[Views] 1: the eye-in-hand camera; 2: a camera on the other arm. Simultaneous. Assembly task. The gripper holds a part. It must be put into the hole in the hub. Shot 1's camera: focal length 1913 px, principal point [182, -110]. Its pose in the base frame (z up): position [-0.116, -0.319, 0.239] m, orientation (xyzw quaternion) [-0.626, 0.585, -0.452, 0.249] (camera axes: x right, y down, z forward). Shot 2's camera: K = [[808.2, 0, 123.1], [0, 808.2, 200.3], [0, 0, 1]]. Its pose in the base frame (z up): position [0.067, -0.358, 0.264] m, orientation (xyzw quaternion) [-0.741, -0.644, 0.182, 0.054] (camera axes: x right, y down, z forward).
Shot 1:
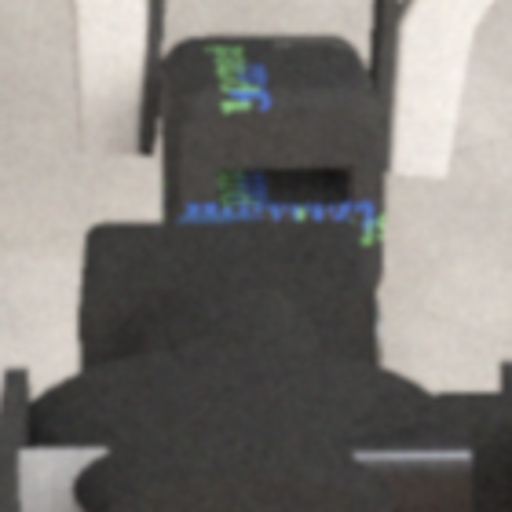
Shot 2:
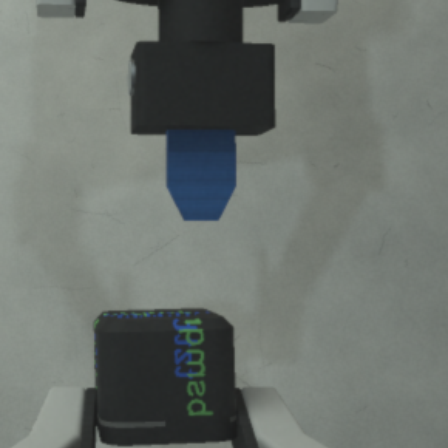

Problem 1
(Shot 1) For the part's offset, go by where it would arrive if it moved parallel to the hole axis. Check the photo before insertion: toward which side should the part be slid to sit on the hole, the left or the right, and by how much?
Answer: The right, 7.0 mm

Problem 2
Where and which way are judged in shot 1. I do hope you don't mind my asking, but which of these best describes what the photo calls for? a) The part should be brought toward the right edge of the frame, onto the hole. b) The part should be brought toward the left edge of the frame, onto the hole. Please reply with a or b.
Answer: a

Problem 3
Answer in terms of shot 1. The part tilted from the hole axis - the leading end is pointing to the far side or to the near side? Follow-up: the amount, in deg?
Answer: Far side, 1°

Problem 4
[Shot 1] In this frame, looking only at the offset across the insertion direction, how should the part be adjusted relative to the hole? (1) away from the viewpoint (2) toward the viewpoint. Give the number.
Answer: 1

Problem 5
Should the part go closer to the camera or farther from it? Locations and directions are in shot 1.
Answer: Farther

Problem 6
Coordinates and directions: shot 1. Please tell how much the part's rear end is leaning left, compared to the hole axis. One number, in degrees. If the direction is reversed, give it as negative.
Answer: +1

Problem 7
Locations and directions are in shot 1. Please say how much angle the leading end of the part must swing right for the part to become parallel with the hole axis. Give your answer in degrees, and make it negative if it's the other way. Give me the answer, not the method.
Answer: -1
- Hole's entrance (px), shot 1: [283, 189]
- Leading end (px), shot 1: [217, 220]
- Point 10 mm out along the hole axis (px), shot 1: [292, 228]
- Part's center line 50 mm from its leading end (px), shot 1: [238, 500]
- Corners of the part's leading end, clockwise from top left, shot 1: [186, 214], [248, 213], [248, 226], [186, 227]
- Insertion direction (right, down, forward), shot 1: [-0.03, -0.23, 0.97]
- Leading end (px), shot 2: [201, 221]
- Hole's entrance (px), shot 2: [157, 315]
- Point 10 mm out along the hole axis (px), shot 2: [155, 258]
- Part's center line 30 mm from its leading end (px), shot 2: [200, 51]
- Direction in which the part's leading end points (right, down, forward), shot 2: [0.00, 1.00, -0.04]
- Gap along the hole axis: 16.5 mm
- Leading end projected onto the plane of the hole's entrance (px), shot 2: [203, 315]
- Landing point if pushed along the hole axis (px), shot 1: [209, 156]
